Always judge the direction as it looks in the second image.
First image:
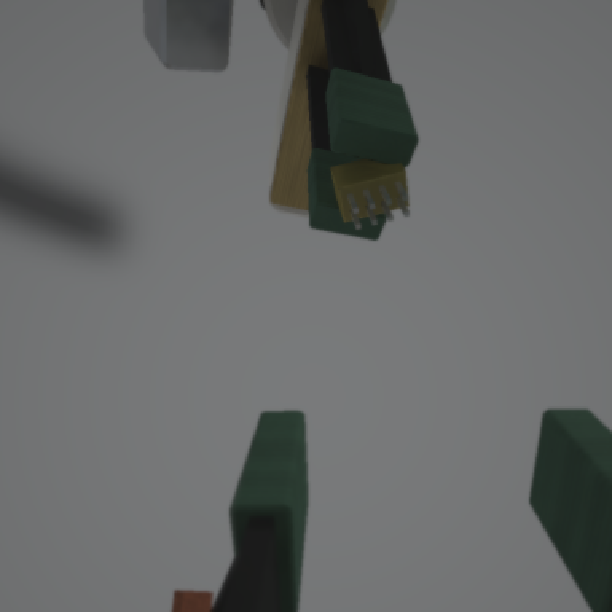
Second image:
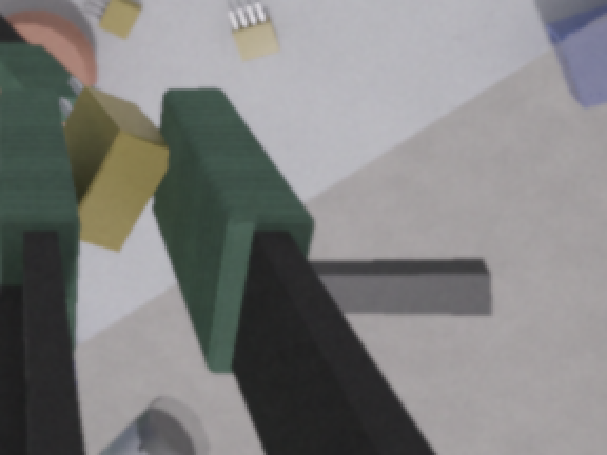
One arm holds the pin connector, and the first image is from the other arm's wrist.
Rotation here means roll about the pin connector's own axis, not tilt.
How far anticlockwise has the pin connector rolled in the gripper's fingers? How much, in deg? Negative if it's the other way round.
-25
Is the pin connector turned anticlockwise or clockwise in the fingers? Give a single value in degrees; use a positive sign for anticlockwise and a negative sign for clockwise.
-25
